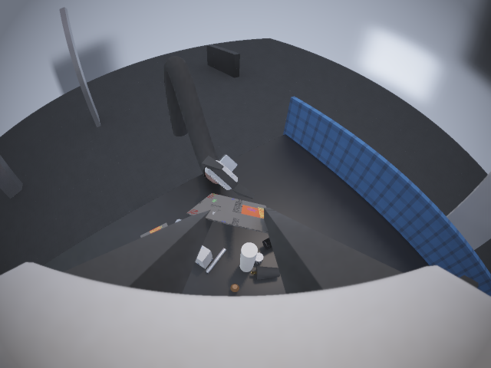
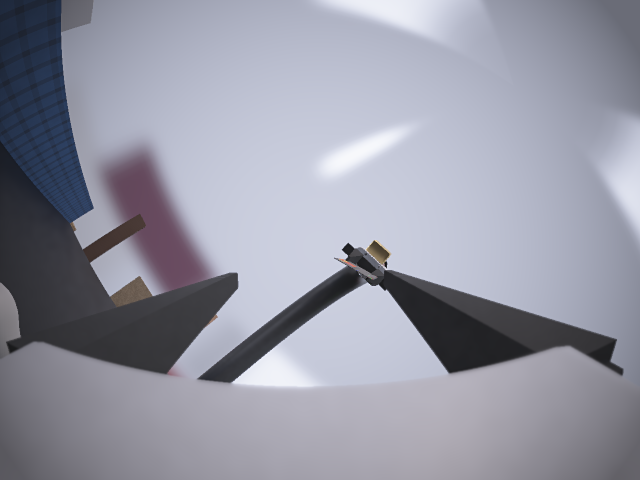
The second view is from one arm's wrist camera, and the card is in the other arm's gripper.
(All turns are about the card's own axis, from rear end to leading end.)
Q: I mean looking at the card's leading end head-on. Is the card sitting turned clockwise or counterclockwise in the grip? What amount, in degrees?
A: Counterclockwise, 14°

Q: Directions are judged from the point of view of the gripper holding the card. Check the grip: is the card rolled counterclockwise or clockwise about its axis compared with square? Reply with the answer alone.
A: Clockwise

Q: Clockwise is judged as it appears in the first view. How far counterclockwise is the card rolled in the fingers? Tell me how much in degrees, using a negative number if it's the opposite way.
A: -14

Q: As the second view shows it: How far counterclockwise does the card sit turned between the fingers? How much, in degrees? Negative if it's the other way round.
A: 14
